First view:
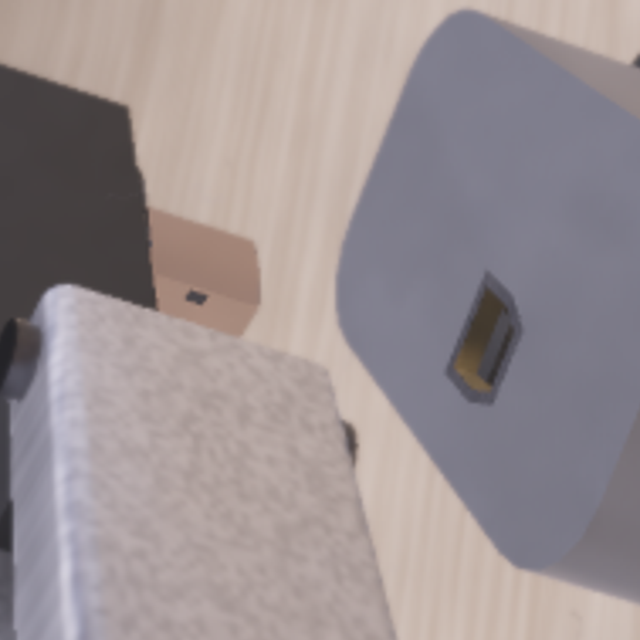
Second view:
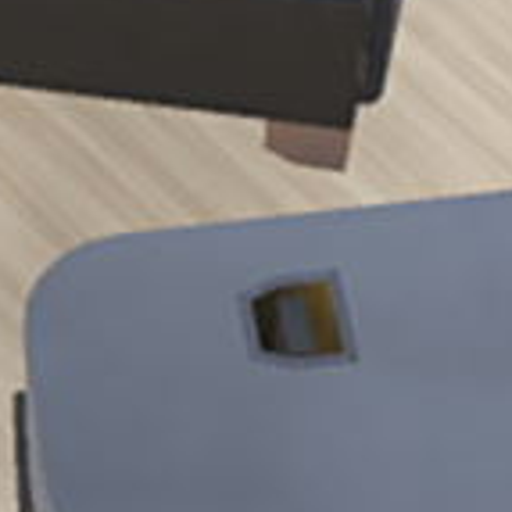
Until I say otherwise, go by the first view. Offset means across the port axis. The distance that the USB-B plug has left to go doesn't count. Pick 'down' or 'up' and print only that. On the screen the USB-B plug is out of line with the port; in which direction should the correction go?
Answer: up
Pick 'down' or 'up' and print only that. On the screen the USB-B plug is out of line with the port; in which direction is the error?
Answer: down
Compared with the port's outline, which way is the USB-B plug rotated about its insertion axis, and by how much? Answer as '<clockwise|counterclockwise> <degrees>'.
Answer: clockwise 20
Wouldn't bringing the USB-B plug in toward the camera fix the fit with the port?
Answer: Yes
